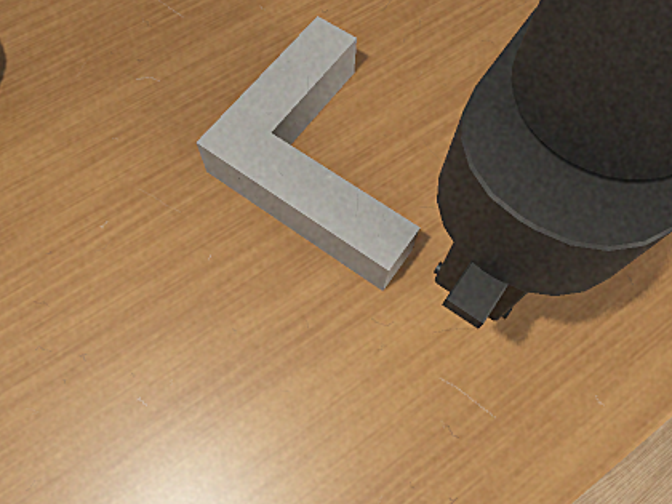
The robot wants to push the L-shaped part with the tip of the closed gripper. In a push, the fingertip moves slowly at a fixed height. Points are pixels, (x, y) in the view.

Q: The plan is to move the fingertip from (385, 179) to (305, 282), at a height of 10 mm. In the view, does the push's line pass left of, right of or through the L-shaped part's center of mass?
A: Right of it

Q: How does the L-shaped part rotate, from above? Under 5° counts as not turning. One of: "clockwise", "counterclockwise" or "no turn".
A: clockwise
